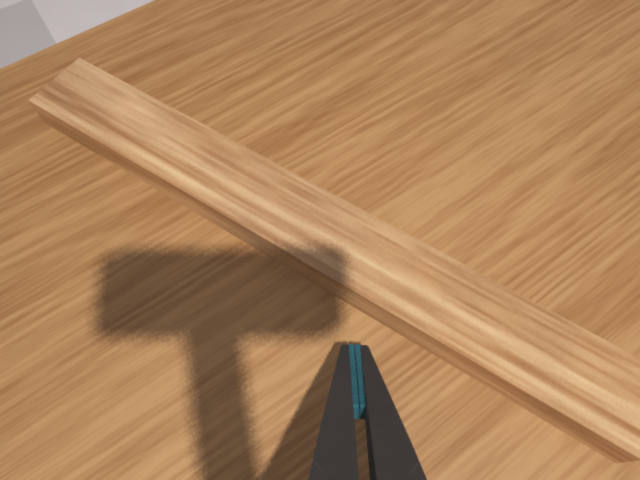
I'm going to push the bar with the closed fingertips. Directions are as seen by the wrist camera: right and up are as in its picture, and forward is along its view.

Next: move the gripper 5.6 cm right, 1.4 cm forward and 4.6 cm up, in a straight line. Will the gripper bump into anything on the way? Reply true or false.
true

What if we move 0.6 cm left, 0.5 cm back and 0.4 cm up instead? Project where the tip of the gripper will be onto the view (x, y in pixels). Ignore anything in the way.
(335, 339)
